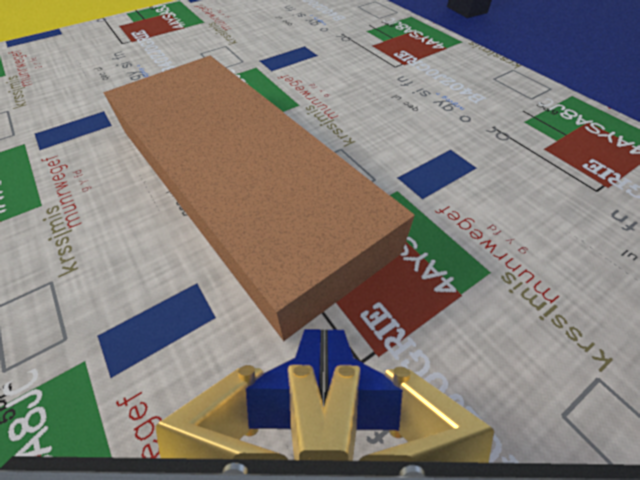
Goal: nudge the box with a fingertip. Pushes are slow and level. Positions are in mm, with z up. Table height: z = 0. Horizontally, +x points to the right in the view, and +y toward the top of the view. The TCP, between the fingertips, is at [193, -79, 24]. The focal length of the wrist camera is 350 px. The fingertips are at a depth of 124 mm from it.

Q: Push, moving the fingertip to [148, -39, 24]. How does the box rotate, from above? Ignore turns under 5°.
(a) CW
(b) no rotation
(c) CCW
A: a

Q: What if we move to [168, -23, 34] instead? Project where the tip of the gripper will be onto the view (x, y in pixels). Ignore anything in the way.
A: [264, 208]

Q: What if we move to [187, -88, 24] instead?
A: [306, 371]

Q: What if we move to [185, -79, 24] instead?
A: [301, 346]

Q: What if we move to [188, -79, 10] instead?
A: [310, 358]
